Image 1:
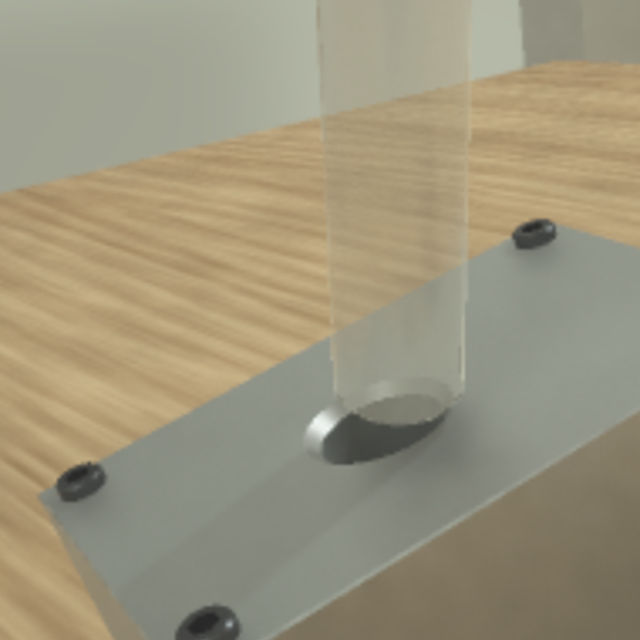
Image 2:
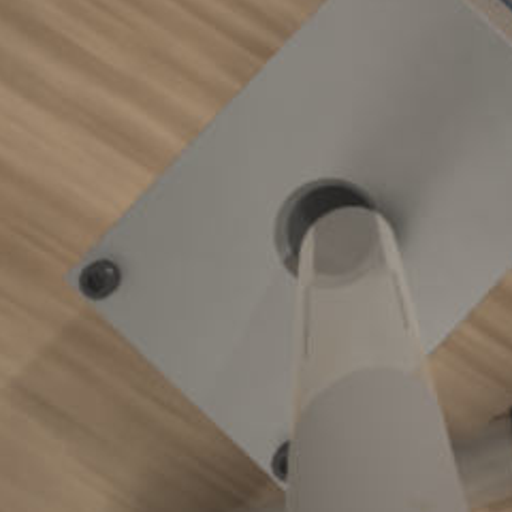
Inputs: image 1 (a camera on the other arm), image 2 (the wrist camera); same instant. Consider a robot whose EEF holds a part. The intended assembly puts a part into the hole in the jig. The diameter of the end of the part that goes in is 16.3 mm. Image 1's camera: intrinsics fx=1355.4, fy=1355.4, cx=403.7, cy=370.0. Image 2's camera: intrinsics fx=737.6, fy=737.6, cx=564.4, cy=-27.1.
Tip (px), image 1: (398, 390)
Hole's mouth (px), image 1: (378, 418)
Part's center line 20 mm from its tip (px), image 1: (397, 251)
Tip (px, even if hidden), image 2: (348, 250)
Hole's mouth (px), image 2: (329, 233)
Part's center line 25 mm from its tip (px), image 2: (355, 317)
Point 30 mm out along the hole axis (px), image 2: (261, 305)
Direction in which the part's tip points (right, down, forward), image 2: [-0.32, -0.03, 0.95]
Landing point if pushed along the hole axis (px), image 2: (355, 241)
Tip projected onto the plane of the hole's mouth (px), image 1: (409, 420)
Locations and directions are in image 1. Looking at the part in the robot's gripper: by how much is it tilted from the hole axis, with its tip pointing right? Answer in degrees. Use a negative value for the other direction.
-16
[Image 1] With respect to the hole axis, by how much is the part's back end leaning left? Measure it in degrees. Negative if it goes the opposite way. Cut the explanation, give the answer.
-16
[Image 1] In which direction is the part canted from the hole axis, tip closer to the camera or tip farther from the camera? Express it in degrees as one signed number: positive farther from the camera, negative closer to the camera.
11
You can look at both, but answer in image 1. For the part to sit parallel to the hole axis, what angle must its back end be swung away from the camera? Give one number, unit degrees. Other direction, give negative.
11
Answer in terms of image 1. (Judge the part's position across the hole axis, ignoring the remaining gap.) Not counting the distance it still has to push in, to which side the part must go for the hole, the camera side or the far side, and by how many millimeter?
To the far side, 3 mm.
